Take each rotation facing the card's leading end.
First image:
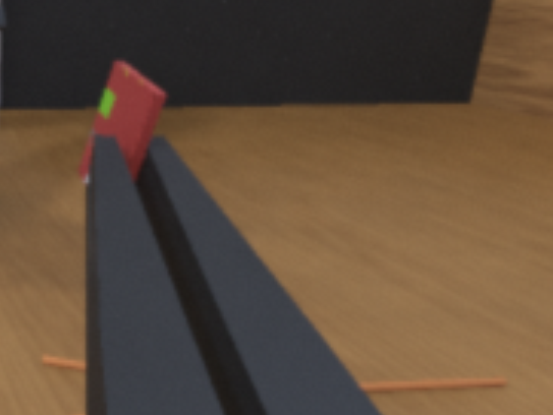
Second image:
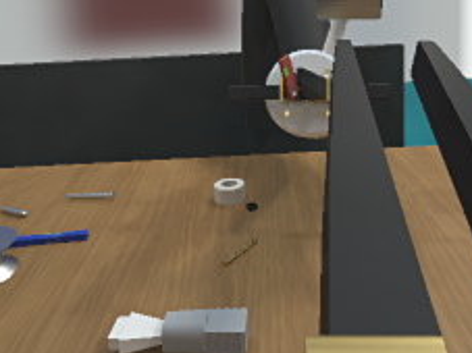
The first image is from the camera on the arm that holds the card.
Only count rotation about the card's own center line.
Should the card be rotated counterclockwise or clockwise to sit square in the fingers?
clockwise
